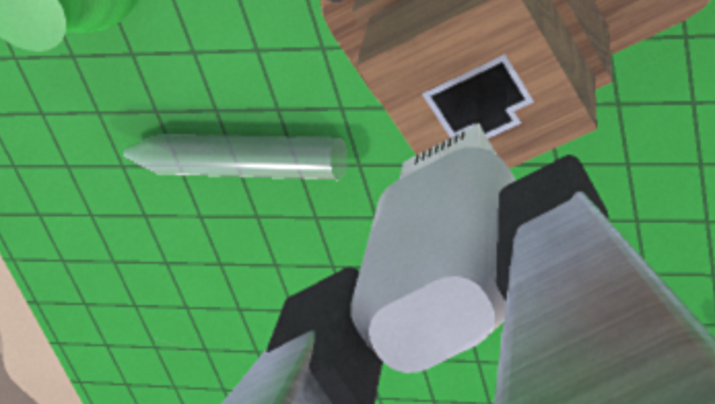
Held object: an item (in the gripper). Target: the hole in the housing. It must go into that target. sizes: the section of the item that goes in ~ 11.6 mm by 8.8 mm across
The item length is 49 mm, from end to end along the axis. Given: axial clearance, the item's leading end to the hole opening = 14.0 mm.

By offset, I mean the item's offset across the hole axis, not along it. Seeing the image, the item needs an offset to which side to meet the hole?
The right
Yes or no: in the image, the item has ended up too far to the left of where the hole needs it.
Yes
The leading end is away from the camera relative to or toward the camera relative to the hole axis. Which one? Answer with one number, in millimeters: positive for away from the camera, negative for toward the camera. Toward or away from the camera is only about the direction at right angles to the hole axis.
2.7
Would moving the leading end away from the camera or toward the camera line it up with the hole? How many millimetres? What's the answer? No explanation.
toward, 2.7 mm
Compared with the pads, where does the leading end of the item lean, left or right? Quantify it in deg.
0.0°
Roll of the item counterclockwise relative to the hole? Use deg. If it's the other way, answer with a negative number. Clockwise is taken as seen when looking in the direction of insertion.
0.0
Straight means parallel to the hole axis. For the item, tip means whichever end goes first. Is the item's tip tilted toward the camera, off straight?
No.
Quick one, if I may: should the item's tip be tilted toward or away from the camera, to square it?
Toward
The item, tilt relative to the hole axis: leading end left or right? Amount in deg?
left, 0.3°
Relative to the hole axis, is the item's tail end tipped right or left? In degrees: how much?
right, 0.3°
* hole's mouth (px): (477, 97)
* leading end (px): (452, 162)
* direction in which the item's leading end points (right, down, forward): [0.00, -0.37, 0.93]
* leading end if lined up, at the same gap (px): (472, 148)
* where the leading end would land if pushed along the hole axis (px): (459, 111)
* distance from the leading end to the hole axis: 3.5 mm
